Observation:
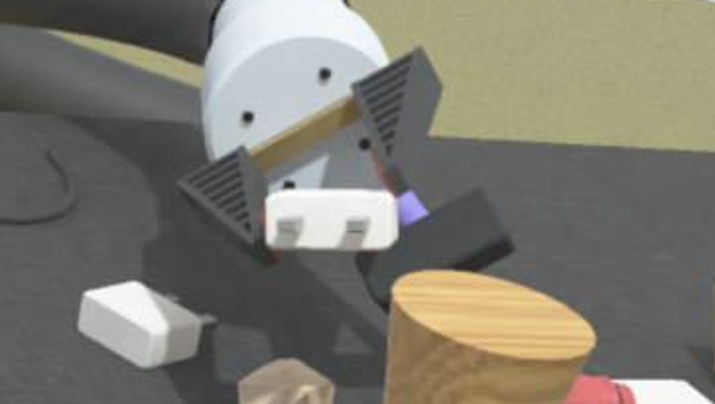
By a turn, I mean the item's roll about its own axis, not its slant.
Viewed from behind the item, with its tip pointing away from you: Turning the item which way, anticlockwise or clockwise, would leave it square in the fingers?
Clockwise
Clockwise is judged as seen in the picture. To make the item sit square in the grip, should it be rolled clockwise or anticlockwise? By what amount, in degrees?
Anticlockwise, 28°
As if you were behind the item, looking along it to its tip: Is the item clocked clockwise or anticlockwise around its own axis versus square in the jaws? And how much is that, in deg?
Anticlockwise, 28°
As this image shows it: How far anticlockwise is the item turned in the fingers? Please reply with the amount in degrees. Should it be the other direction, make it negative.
-28
